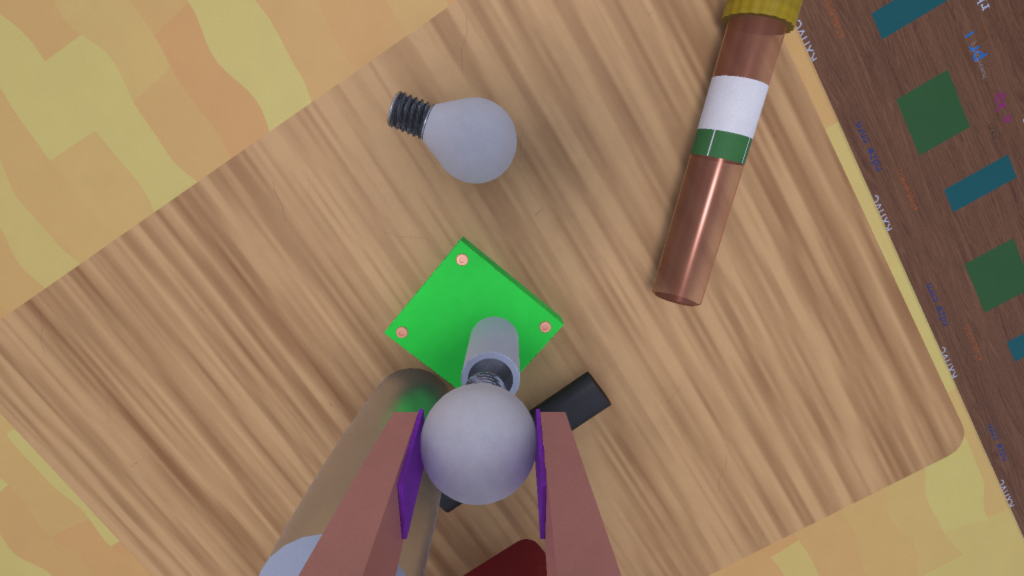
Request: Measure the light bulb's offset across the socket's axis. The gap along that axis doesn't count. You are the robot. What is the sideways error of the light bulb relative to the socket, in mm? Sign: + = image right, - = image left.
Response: -1 mm
